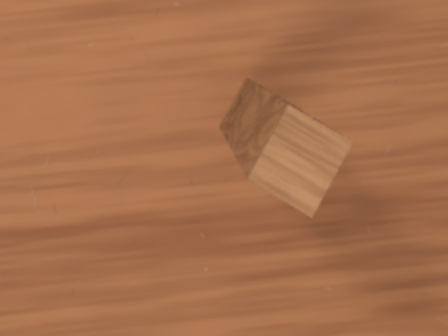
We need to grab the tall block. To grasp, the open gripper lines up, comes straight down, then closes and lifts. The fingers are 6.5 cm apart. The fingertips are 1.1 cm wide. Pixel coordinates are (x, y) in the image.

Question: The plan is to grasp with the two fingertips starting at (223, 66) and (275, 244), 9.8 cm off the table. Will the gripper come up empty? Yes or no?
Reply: Yes
